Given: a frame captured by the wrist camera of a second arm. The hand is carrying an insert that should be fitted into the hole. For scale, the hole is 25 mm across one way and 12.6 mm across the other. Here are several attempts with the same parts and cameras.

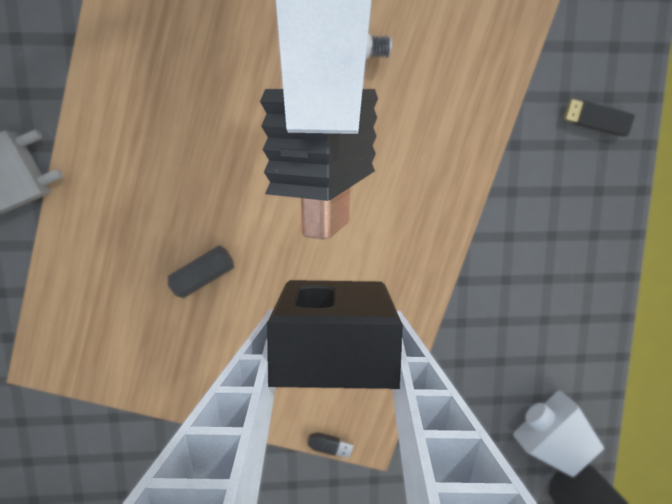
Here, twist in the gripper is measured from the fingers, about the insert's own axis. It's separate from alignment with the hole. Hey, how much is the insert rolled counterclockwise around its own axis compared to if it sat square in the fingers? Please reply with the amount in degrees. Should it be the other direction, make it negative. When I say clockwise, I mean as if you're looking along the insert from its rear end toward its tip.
-21
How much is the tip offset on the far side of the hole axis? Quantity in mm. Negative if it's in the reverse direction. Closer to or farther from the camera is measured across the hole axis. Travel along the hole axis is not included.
-6.6
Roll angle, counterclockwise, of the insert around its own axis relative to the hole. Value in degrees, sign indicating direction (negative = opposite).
-20
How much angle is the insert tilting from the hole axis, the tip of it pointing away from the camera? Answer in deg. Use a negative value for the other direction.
11
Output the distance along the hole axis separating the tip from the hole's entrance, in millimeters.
24.5 mm

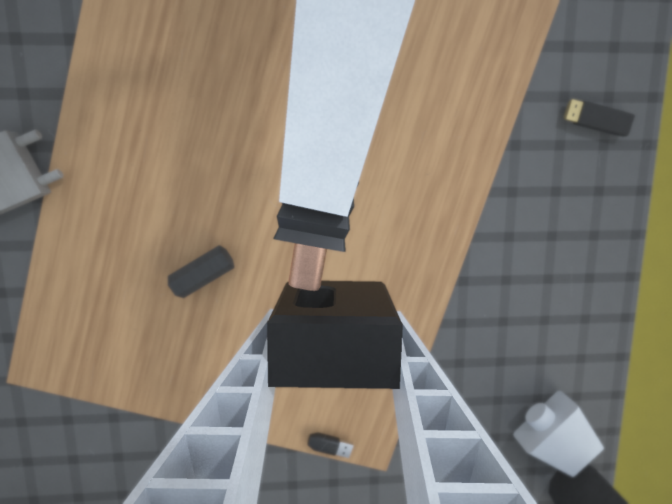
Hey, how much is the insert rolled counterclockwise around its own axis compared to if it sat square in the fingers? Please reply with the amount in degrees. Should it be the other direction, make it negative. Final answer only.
0
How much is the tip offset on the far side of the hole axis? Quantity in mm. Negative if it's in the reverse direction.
-13.0
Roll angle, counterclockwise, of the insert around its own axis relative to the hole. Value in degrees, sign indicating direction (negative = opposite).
0
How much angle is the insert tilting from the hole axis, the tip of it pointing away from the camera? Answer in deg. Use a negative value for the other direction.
2
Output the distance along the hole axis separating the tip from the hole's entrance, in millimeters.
9.2 mm

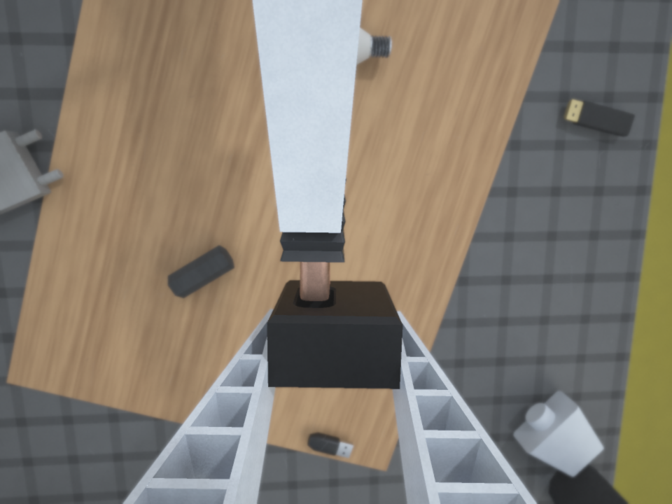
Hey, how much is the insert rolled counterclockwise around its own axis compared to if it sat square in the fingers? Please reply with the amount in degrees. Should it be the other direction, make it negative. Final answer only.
0
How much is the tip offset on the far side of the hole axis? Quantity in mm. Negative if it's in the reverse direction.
0.0
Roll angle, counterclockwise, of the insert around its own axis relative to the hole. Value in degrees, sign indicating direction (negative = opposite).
0
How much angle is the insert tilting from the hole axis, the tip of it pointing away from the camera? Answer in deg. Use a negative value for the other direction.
0
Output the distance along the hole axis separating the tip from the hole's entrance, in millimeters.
1.4 mm

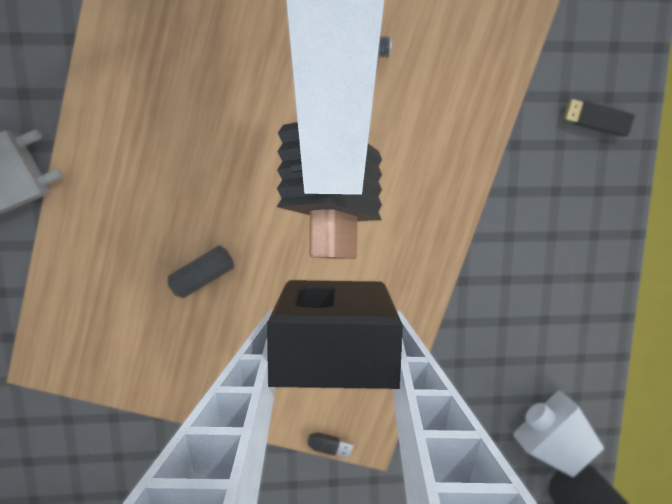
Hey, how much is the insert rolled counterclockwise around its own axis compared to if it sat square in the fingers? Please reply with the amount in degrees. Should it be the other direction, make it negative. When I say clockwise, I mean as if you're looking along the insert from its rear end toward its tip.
-27
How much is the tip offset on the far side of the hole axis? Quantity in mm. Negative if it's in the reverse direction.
1.8
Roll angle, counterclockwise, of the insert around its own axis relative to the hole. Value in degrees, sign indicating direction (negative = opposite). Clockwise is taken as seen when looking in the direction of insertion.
-27
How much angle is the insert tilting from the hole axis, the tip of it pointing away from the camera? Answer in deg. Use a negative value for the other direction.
-13
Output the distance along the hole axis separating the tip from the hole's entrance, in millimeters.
13.1 mm

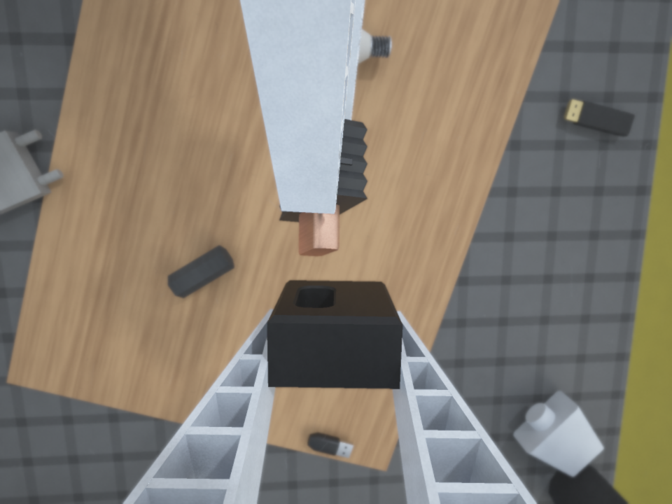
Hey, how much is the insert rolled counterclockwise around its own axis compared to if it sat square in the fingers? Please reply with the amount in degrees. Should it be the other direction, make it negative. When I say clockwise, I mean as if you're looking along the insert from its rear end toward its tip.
28
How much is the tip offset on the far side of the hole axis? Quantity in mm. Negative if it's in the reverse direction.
6.4
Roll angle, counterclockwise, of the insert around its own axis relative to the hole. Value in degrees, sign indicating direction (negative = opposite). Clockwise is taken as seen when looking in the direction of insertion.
21
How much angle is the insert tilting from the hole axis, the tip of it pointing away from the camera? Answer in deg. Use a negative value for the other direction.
-19
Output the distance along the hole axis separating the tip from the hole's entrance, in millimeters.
14.1 mm

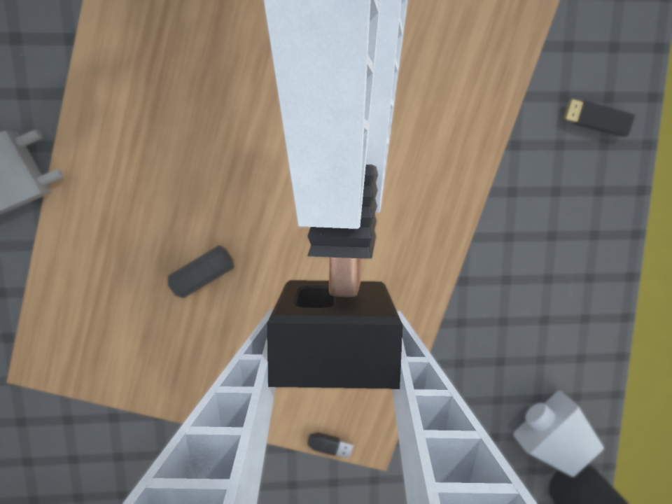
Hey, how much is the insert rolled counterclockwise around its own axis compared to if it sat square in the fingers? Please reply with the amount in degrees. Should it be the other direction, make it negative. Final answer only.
6
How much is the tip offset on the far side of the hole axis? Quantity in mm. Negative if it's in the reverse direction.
0.1
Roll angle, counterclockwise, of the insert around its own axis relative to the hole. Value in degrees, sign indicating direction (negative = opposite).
-7
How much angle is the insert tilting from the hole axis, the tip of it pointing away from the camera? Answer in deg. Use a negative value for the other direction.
0
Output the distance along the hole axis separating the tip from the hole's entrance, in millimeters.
2.9 mm
